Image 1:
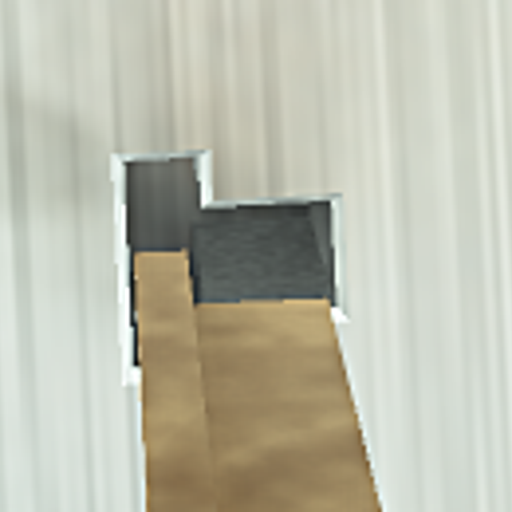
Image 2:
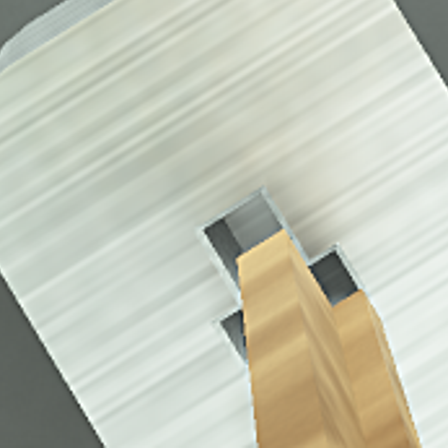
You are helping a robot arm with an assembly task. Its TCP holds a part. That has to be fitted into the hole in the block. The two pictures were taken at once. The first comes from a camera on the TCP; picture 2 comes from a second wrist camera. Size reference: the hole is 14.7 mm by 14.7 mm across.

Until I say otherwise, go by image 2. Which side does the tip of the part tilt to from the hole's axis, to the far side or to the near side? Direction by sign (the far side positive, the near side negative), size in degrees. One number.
-1

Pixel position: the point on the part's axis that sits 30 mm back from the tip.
[321, 442]

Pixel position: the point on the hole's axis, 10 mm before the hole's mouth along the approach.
[273, 309]

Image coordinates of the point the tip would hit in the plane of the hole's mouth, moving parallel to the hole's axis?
[288, 267]

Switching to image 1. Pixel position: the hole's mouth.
[232, 263]

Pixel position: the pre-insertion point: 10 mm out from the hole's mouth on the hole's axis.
[244, 323]

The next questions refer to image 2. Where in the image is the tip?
[293, 295]

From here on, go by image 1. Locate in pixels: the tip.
[233, 342]

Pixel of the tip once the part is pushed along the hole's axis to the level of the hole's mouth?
[224, 294]

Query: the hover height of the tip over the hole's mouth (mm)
8 mm

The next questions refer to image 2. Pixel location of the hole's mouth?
[268, 272]
